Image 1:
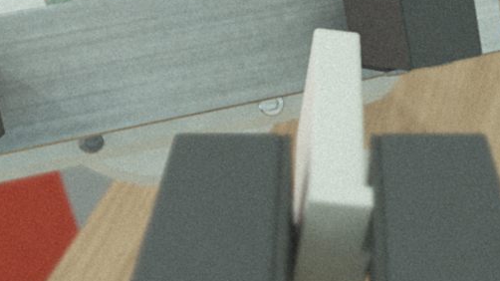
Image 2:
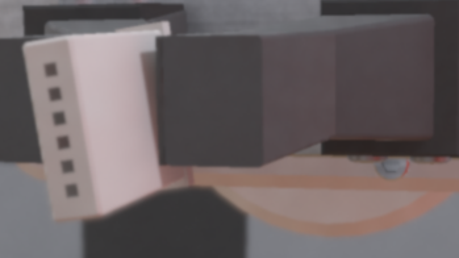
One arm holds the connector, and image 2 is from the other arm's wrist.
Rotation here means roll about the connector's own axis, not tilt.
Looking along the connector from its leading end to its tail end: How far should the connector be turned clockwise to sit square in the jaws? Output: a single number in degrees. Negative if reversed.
+8.4

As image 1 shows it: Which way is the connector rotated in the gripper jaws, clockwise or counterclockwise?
Clockwise

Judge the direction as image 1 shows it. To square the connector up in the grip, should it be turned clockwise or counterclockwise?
Counterclockwise

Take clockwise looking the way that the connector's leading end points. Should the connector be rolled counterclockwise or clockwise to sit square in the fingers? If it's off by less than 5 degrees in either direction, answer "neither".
Counterclockwise
